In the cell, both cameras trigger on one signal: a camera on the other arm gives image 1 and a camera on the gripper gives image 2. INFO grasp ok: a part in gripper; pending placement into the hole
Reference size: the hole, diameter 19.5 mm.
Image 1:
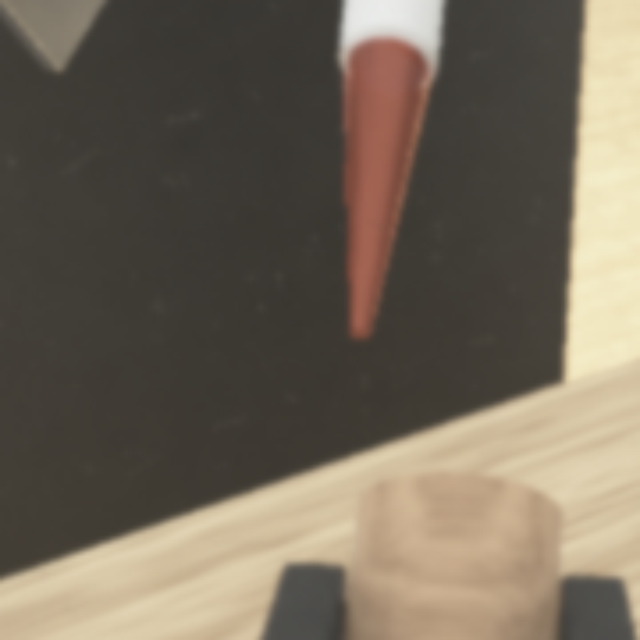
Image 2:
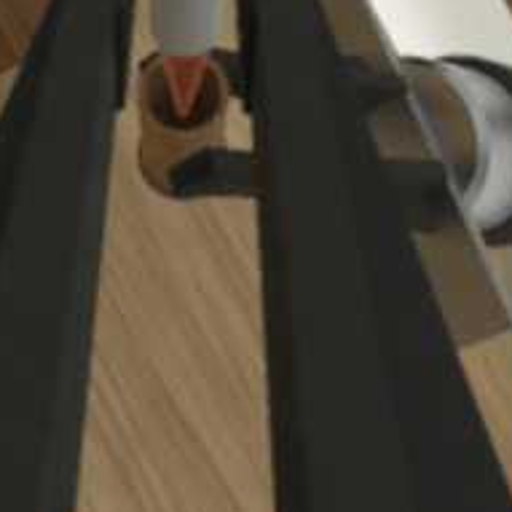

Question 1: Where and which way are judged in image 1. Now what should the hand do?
Shift the part 13.4 mm right and 5.1 mm towards the camera. Then push it straight in.
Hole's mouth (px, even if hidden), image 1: [459, 513]
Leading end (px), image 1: [360, 333]
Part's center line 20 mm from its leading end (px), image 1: [374, 195]
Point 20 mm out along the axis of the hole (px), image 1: [471, 354]
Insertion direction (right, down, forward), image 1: [-0.07, 0.95, -0.32]
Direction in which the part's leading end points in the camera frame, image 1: [-0.07, 0.95, -0.32]
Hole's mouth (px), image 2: [183, 92]
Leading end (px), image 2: [183, 110]
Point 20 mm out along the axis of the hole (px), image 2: [184, 57]
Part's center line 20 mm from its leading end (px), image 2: [184, 72]
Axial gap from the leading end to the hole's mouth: 24.3 mm
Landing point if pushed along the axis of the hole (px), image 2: [182, 150]
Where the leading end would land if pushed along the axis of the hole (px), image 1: [340, 518]
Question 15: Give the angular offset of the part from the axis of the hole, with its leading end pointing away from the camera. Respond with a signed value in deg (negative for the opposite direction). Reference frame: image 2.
0
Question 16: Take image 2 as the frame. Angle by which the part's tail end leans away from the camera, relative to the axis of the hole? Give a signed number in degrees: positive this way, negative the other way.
0
